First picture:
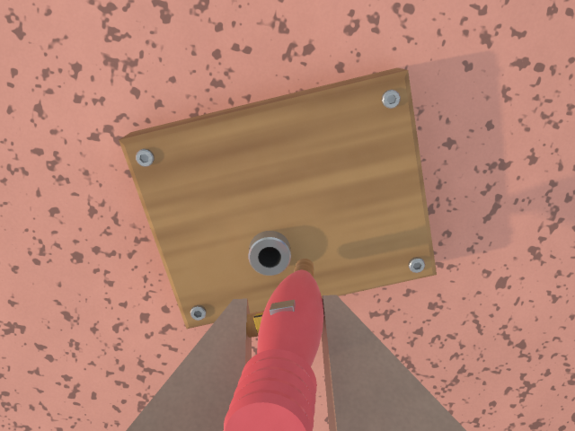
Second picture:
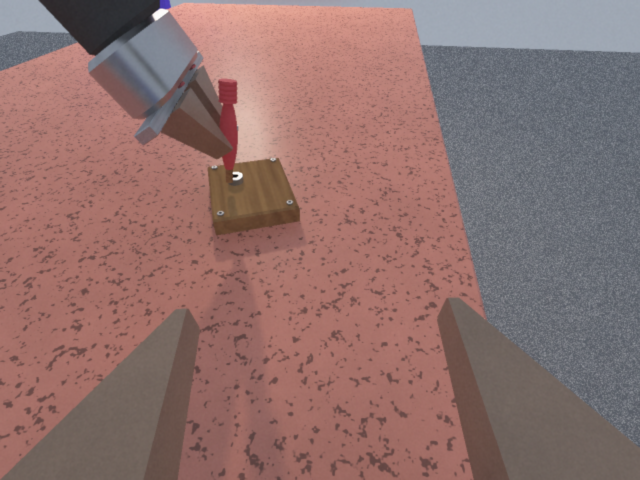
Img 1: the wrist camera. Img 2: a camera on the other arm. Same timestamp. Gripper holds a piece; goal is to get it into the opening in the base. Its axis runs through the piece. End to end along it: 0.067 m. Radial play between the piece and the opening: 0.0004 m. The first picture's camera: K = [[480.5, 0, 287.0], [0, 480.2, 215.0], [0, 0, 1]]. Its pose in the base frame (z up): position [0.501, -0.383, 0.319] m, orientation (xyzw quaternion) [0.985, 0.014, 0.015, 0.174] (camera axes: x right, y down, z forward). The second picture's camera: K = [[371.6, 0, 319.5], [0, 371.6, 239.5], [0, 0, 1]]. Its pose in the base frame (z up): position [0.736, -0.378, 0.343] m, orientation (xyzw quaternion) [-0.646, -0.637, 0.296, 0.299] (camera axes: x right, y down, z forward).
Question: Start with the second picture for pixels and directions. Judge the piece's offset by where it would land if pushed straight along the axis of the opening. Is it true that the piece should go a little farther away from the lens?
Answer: Yes
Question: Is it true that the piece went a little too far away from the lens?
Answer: No
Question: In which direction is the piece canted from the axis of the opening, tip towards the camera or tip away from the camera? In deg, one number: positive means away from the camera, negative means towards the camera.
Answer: -6
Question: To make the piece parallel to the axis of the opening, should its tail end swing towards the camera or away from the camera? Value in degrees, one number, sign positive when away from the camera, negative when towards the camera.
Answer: -6
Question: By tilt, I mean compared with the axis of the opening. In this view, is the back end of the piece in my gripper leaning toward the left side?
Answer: No
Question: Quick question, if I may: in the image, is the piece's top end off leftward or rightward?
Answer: It is off 8° rightward.
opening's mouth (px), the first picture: (269, 257)
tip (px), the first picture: (304, 267)
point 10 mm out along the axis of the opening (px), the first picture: (269, 275)
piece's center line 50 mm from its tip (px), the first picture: (281, 369)
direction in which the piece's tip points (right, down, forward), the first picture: [0.11, -0.22, 0.97]
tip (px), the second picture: (229, 181)
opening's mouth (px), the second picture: (234, 175)
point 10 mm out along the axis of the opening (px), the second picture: (232, 163)
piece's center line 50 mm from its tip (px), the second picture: (228, 108)
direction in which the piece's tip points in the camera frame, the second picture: [-0.11, 0.84, 0.53]
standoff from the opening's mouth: 0.8 mm
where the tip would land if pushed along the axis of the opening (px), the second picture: (229, 182)
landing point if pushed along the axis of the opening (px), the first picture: (304, 265)
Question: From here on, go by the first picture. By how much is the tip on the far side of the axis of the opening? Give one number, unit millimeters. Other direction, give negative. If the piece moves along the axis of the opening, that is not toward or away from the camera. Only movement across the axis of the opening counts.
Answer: +3.0
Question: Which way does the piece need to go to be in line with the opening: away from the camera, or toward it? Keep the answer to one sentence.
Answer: It needs to go toward the camera.
